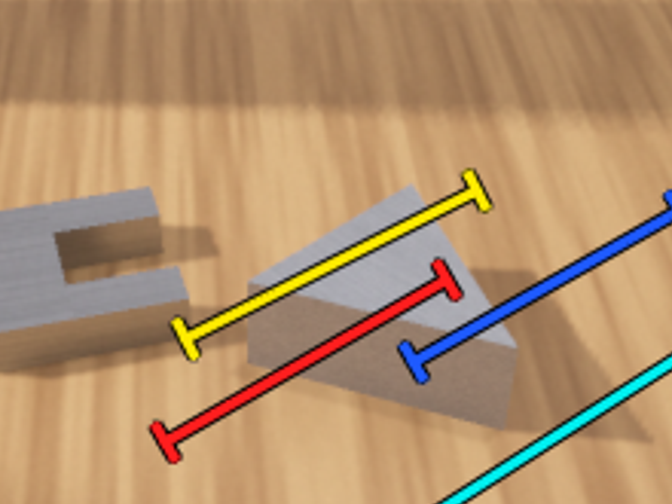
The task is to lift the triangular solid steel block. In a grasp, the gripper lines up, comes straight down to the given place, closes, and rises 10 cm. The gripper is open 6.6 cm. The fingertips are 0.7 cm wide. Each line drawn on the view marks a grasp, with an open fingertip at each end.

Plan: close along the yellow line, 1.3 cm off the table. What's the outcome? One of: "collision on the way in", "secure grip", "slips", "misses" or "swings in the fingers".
secure grip
